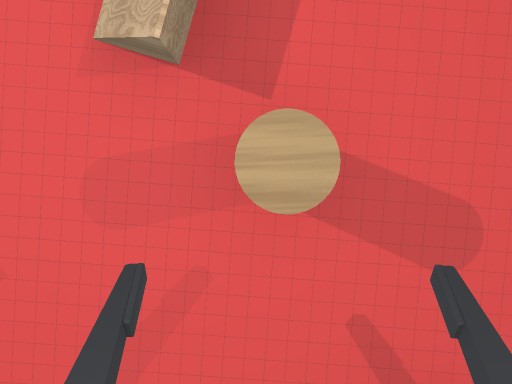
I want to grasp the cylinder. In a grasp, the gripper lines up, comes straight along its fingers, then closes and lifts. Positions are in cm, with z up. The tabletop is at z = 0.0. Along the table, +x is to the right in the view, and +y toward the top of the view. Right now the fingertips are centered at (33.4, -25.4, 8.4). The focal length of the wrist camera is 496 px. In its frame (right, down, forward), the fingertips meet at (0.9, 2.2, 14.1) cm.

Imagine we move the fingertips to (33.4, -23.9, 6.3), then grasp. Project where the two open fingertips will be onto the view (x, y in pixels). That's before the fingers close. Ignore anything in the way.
(156, 211) and (407, 213)

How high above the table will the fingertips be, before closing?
6.3 cm

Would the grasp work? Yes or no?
No
